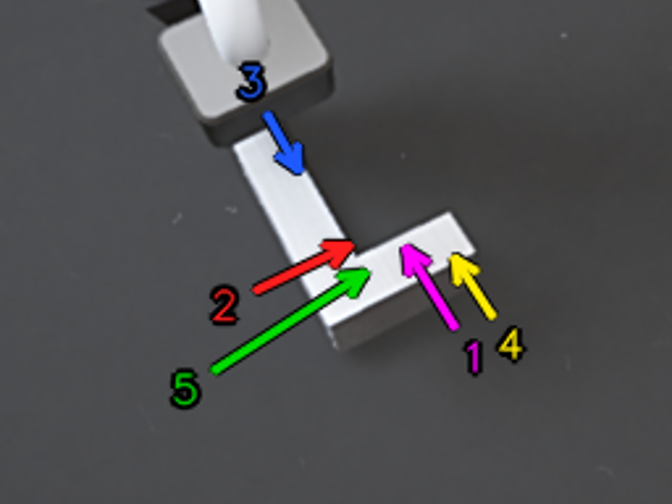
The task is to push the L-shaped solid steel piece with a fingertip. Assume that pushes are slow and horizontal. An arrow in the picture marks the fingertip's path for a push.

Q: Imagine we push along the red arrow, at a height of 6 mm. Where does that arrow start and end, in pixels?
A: From [256, 290] to [348, 245]

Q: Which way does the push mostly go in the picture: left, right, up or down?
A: right

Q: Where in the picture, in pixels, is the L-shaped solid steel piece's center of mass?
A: [337, 242]

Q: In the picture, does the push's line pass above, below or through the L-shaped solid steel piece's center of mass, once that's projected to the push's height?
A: Through it

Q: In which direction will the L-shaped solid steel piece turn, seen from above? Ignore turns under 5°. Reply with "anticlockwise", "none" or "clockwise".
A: none
